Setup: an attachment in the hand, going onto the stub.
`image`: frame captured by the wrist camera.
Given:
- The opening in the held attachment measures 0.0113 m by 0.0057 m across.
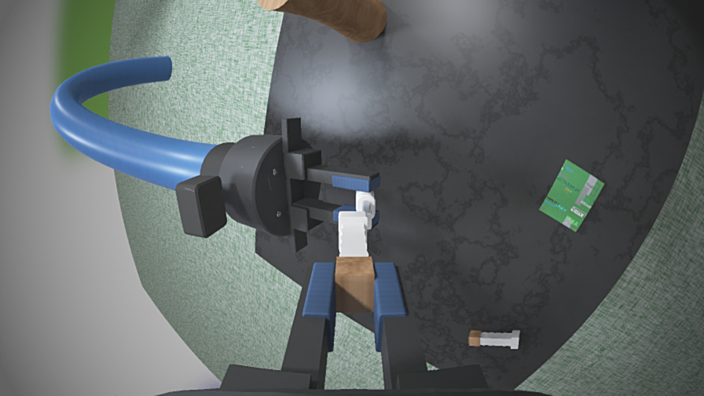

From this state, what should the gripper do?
Swing the attachment's back end 4° farther from the camera, pivoting on its leading end. Move the attachment 8.4 mm right and 1.5 mm closer to the camera. Then guide it straight on.
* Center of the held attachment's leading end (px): (352, 228)
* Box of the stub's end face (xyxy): [362, 212, 371, 229]
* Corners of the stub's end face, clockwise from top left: (363, 212), (371, 212), (371, 229), (362, 229)
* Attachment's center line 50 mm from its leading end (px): (354, 273)
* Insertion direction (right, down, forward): [0.01, -0.32, 0.95]
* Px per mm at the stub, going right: 1.7
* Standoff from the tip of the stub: 5.8 mm
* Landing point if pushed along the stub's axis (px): (352, 224)
